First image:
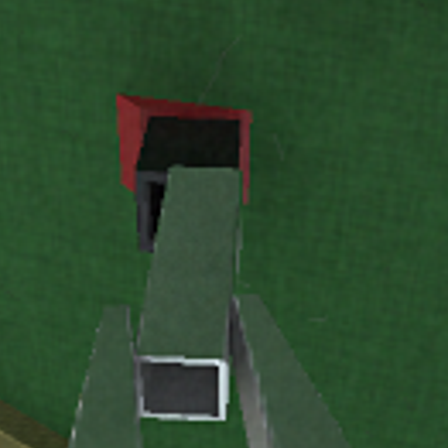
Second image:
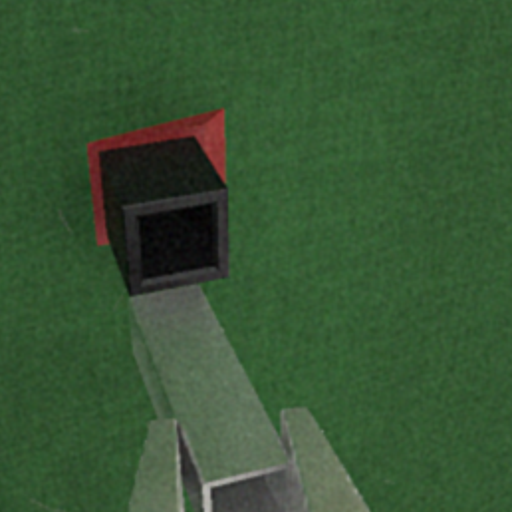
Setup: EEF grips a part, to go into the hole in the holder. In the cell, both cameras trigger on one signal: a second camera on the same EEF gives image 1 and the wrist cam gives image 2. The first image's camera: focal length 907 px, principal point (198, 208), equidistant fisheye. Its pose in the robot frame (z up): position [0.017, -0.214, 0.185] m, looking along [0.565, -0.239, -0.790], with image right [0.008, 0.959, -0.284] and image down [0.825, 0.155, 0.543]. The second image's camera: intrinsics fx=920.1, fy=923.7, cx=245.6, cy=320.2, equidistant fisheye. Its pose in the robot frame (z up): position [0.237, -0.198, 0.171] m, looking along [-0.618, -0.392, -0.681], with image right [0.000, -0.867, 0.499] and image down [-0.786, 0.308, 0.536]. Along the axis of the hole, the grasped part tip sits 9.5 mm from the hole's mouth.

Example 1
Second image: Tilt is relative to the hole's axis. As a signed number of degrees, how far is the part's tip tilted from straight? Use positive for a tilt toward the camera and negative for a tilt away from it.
-2.2°
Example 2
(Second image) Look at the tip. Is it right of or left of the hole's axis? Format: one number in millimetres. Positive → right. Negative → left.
-8.7
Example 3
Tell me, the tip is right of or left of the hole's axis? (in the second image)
Left
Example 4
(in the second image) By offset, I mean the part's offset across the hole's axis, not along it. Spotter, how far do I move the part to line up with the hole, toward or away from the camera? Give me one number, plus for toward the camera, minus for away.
+9.3 mm
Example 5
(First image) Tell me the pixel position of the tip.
(206, 197)
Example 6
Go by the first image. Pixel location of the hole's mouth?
(185, 215)
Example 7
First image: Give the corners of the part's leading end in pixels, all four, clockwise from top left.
(169, 166), (243, 168), (242, 227), (171, 224)
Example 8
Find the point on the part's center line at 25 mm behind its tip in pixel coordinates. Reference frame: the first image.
(195, 276)
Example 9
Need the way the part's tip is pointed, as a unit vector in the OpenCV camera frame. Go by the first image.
[0.09, -0.60, 0.80]
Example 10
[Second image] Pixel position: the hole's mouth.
(178, 244)
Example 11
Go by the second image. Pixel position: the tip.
(166, 321)
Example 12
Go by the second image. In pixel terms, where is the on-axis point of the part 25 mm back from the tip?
(200, 397)
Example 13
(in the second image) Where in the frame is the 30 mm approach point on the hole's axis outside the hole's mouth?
(221, 332)
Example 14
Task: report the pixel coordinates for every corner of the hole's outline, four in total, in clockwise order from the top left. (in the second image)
(138, 218), (213, 205), (215, 268), (143, 282)
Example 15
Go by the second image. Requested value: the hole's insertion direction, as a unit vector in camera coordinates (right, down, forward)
[-0.32, -0.59, 0.75]
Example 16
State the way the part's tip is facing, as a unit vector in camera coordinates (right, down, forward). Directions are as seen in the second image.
[-0.32, -0.55, 0.77]
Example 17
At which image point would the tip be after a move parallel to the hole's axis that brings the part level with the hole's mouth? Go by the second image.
(155, 294)
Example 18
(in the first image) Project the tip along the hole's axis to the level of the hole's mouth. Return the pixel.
(209, 173)
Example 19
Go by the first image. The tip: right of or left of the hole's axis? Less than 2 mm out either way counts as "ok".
Right
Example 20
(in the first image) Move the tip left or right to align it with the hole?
Left
